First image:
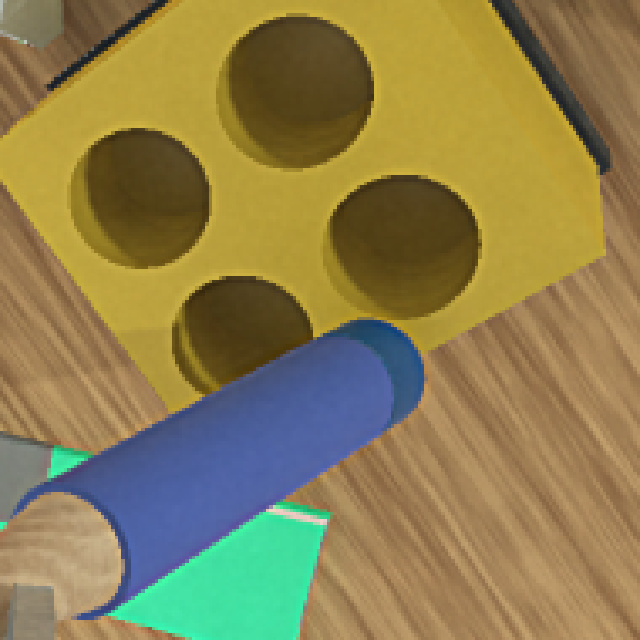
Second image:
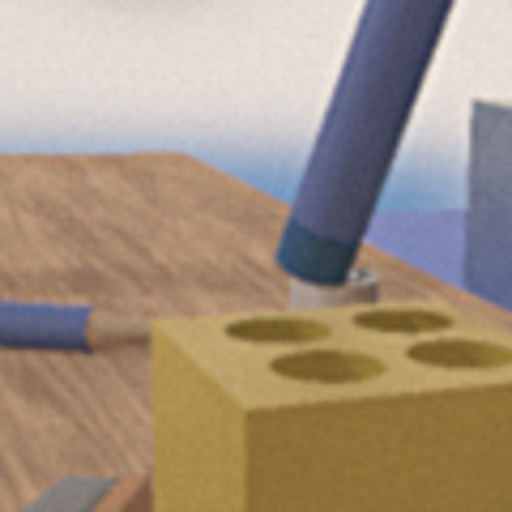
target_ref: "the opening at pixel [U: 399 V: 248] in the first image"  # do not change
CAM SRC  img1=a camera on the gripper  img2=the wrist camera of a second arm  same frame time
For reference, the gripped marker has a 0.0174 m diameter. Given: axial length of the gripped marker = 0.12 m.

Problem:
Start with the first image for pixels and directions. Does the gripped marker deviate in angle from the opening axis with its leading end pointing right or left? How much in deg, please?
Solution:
21° right
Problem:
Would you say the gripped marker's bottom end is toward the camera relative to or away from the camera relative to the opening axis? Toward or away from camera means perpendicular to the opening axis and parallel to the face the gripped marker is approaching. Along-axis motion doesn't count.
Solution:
Away
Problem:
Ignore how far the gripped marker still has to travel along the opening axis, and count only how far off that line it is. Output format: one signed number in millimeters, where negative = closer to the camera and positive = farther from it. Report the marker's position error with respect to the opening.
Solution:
17
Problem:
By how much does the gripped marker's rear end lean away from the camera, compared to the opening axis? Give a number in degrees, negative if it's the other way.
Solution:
-1
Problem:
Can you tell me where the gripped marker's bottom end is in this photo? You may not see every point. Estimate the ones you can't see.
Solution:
[373, 371]
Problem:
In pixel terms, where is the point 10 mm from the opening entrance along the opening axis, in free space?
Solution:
[394, 269]
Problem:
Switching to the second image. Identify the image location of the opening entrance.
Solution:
[279, 330]
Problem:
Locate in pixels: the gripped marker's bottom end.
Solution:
[309, 272]
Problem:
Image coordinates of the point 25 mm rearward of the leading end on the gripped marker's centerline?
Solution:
[347, 170]
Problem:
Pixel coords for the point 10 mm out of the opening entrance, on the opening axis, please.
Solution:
[279, 284]
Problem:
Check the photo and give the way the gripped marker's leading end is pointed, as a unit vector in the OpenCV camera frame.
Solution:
[-0.36, 0.85, 0.38]
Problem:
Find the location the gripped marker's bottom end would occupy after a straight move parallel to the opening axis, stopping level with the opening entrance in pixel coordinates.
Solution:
[309, 313]
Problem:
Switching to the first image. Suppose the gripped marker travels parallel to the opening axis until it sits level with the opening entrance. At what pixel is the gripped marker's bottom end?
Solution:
[378, 349]
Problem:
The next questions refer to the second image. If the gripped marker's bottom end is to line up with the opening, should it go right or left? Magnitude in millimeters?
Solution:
7 mm left
